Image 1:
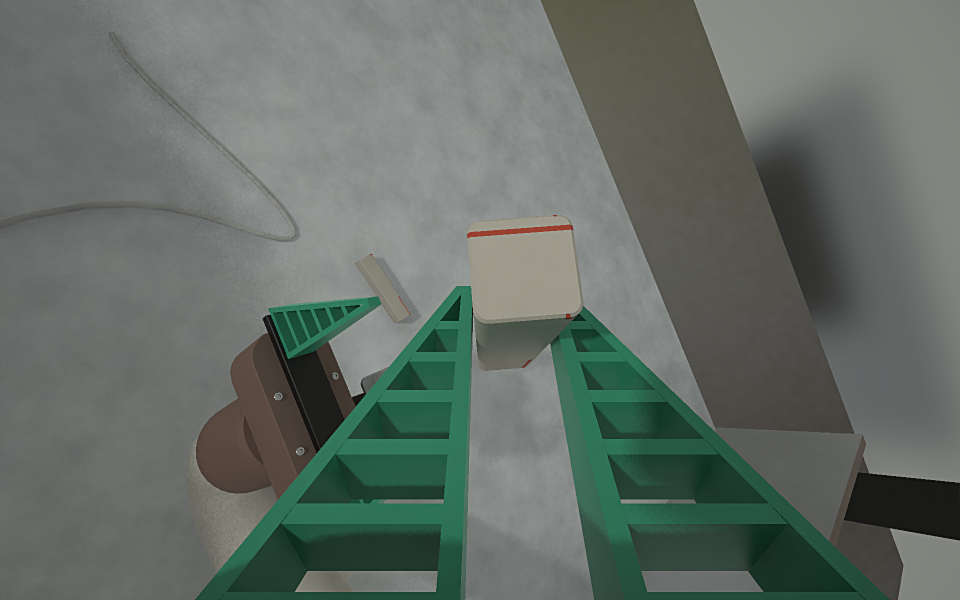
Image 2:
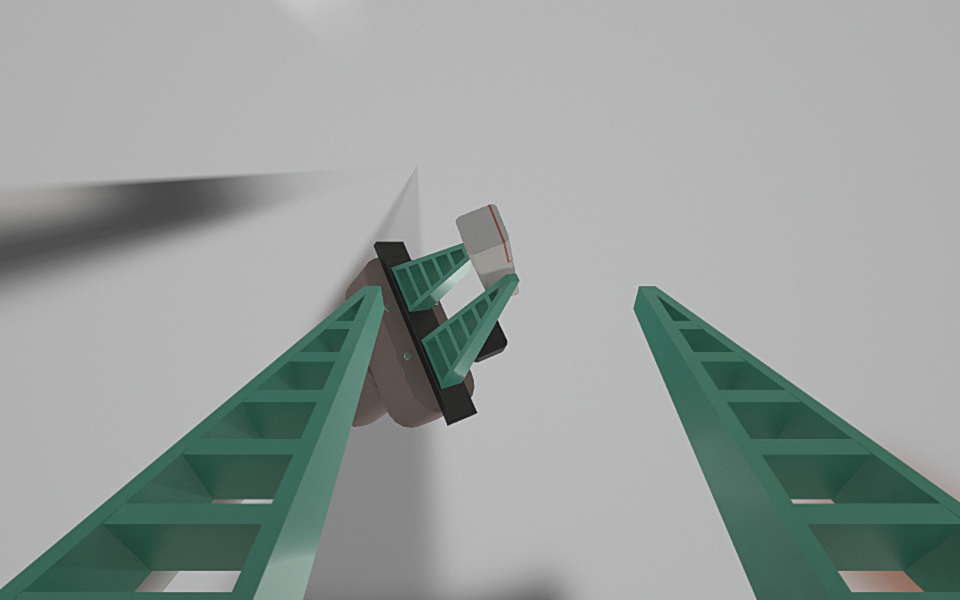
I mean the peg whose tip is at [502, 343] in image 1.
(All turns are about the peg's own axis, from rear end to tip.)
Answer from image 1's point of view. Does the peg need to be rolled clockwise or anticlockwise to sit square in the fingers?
Clockwise
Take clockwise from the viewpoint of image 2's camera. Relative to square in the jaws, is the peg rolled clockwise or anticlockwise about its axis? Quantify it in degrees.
Clockwise, 5 degrees
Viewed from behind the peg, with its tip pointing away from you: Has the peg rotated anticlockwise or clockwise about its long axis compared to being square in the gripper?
Anticlockwise
